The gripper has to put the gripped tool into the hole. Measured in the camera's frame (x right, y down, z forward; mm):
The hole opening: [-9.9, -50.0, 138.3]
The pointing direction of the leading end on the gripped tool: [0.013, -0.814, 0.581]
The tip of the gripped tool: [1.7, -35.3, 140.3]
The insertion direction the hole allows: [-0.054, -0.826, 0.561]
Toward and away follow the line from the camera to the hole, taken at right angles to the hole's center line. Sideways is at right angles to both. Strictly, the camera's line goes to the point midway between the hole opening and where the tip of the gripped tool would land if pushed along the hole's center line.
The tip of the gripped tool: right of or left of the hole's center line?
right

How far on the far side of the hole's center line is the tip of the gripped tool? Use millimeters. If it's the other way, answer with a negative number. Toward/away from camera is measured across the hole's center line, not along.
10.2

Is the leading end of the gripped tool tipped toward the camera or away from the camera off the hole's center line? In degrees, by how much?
1° away

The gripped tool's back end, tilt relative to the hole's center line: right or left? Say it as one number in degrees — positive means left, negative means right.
4
